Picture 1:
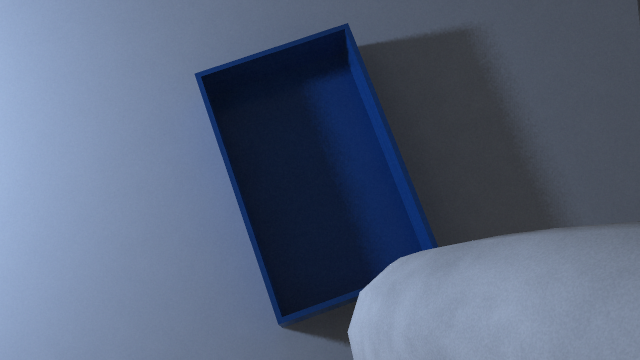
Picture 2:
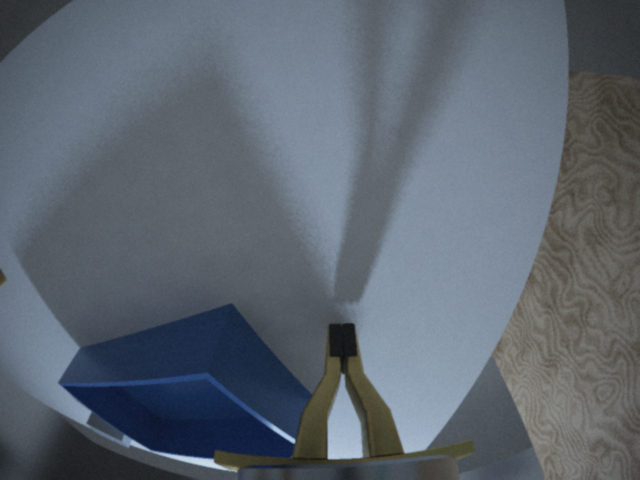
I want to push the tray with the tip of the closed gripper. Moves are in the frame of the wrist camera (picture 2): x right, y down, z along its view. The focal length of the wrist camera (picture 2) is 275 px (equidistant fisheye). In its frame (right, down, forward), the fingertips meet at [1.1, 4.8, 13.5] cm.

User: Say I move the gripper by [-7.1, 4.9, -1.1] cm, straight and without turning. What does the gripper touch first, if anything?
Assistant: The tray

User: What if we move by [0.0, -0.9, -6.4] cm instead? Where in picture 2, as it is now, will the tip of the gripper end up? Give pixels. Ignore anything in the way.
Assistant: [357, 377]

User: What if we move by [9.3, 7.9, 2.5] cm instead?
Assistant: [458, 410]

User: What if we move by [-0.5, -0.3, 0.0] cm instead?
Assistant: [330, 328]

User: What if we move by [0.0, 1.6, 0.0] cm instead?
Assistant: [340, 362]
